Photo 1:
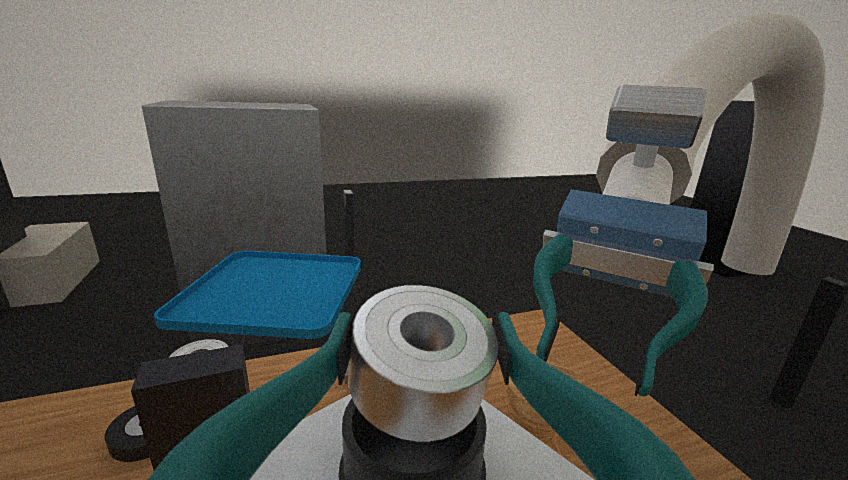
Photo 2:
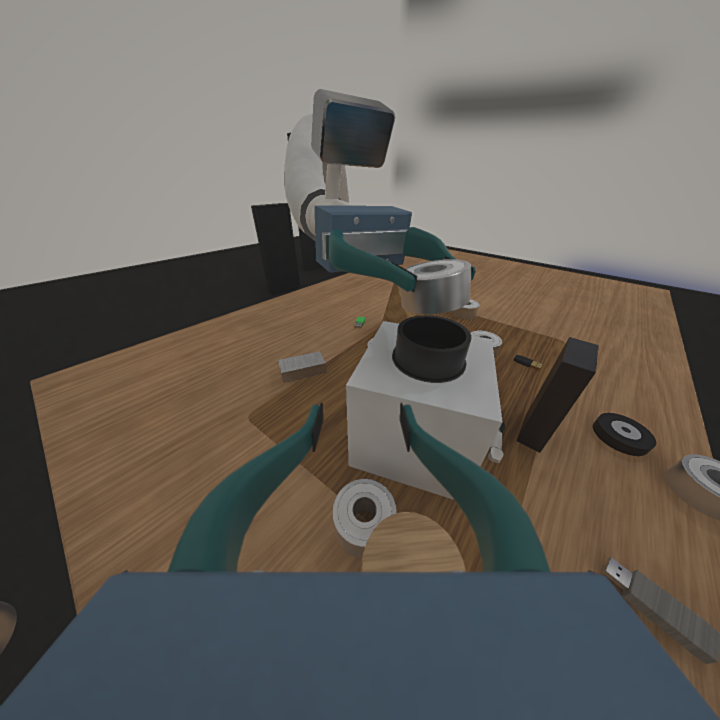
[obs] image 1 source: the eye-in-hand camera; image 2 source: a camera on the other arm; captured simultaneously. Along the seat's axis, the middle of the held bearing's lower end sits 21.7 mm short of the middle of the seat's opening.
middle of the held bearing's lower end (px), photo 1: [416, 377]
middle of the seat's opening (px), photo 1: [414, 417]
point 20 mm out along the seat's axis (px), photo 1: [416, 373]
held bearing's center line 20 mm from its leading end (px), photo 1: [426, 334]
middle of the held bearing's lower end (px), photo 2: [434, 301]
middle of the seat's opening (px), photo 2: [433, 331]
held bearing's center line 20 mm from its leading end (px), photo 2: [433, 271]
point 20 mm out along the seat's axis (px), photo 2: [438, 305]
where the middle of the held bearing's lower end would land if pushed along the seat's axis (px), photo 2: [429, 328]
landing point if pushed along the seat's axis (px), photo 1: [414, 427]

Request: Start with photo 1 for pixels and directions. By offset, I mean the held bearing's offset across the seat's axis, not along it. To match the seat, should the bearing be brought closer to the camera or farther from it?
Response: Farther

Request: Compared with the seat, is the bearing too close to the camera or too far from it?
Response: Too close

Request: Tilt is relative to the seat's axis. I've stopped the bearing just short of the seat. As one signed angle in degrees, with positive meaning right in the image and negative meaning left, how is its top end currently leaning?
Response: 7°

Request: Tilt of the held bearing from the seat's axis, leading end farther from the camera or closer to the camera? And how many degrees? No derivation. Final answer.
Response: farther, 10°

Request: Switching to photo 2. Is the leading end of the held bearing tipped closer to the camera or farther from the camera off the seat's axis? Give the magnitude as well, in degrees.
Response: closer, 1°
